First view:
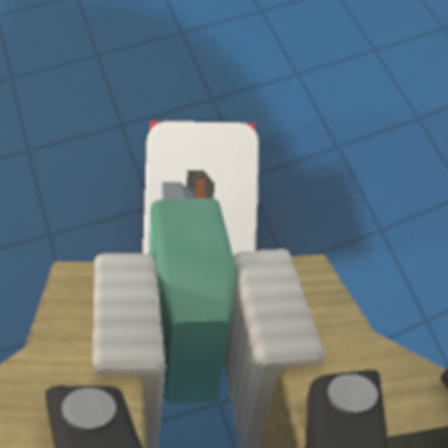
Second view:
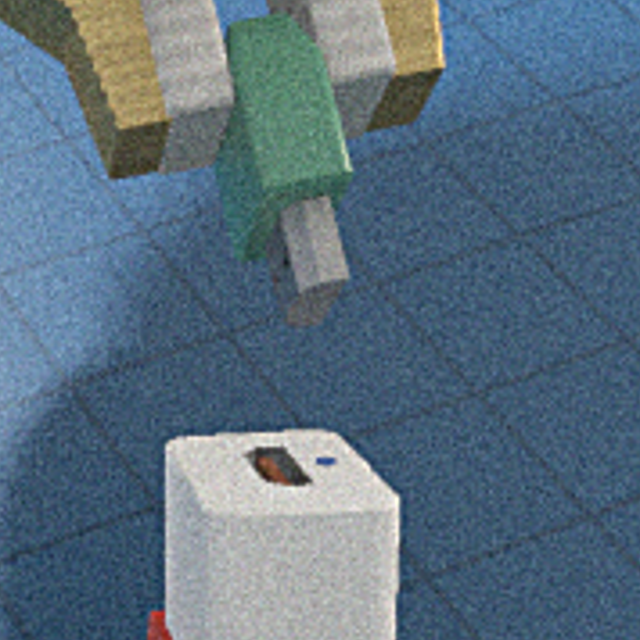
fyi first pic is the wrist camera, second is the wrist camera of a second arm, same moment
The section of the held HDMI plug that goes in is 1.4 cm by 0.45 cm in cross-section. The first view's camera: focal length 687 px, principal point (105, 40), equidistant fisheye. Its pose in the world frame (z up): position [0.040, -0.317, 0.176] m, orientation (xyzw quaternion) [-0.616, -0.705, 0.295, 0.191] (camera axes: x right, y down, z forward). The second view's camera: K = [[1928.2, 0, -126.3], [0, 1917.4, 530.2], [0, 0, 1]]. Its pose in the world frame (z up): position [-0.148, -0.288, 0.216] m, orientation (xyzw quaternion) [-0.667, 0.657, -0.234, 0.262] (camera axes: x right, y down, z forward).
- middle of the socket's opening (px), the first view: (199, 211)
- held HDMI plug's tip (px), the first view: (175, 220)
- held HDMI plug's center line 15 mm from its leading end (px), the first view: (185, 287)
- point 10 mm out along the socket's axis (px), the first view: (199, 216)
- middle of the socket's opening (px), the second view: (275, 465)
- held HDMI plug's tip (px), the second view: (313, 306)
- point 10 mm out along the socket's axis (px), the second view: (277, 371)
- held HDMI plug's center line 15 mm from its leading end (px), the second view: (279, 168)
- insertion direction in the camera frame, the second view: [0.05, 0.95, 0.31]
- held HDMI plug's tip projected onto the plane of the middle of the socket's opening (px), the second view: (310, 463)
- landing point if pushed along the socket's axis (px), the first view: (178, 212)

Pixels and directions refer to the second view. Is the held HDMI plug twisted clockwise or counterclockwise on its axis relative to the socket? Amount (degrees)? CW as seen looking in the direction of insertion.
0 degrees

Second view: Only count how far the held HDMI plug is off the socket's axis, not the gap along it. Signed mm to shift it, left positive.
3 mm

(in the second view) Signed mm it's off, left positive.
-3 mm

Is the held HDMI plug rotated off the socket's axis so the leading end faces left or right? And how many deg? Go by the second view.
14 degrees right

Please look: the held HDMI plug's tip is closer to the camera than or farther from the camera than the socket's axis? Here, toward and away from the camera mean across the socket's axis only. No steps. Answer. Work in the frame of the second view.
farther

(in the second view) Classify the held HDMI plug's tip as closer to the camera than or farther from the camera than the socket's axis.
farther

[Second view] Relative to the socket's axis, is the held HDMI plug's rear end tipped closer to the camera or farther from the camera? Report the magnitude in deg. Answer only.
28 degrees farther

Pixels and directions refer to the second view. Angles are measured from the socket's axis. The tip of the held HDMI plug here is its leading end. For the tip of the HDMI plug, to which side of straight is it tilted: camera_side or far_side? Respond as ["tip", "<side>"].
["tip", "camera_side"]
